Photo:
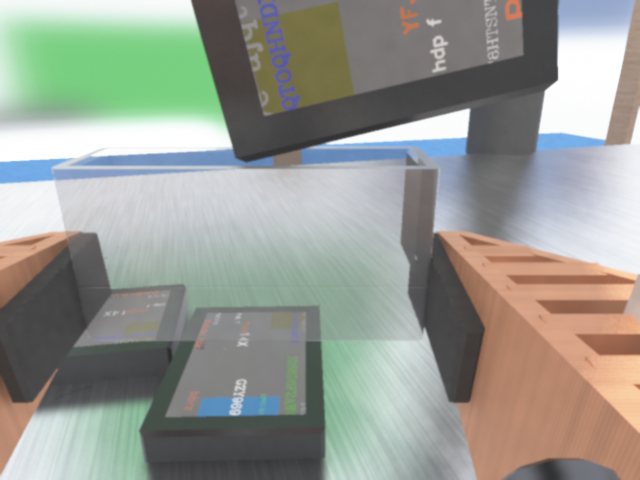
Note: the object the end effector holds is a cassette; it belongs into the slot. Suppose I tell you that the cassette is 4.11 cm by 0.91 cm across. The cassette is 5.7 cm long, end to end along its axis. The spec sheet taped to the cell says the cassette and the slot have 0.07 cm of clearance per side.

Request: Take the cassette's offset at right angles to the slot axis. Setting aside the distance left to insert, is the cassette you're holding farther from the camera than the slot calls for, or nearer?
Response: Farther
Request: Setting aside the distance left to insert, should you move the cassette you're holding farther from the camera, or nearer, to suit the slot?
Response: Nearer
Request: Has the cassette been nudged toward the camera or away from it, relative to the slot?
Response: Away from it
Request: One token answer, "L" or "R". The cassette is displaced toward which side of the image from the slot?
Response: R
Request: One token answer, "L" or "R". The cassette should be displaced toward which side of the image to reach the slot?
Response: L
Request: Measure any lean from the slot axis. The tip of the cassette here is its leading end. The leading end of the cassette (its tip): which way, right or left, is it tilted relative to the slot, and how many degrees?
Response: Right, 12°
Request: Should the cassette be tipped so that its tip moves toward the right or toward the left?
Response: Its tip should move toward the left.
